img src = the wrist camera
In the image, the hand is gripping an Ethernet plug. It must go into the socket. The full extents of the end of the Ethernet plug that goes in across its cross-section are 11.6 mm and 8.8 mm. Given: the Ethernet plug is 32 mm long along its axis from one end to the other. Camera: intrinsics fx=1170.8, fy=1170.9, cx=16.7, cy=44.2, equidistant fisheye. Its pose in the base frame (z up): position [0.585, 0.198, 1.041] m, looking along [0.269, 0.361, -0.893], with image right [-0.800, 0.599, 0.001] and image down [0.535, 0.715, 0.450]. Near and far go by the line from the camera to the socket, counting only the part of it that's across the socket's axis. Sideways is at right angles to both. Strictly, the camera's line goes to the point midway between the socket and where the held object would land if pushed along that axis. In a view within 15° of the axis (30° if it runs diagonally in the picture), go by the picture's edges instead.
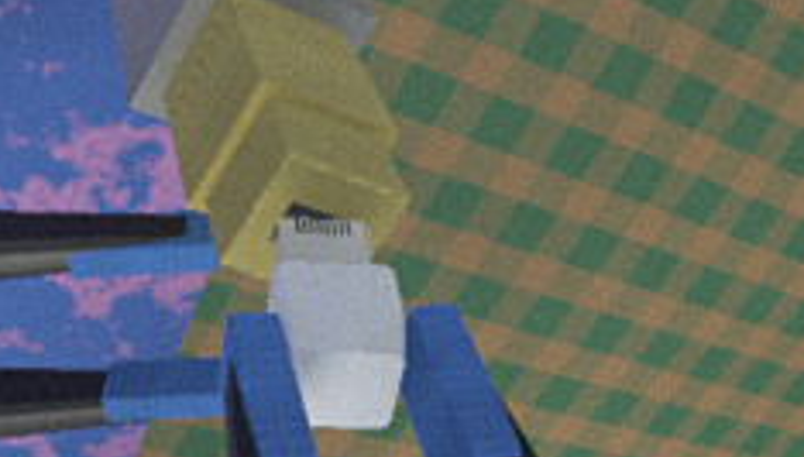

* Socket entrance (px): (316,233)
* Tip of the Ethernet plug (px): (318,238)
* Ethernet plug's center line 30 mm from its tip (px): (338,378)
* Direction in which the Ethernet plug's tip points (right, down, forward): [0.14, -0.40, 0.91]
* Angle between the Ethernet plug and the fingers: 8.4 degrees
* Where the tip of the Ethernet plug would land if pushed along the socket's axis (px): (316,234)
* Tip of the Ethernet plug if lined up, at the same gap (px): (318,238)
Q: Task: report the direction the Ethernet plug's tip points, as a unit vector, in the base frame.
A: [-0.08, 0.12, -0.99]
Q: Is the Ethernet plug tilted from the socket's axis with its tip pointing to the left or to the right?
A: Right
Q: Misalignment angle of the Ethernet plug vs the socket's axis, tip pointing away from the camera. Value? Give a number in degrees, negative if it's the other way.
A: 5.9
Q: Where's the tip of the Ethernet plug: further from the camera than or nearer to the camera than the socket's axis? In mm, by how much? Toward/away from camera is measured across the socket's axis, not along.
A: Further, 0.2 mm
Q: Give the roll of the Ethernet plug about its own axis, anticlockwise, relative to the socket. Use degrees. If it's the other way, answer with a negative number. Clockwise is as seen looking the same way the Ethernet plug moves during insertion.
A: 23.0
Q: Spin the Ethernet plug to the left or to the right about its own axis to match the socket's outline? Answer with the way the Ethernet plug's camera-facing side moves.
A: Right
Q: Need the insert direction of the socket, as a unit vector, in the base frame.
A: [0.00, 0.00, -1.00]
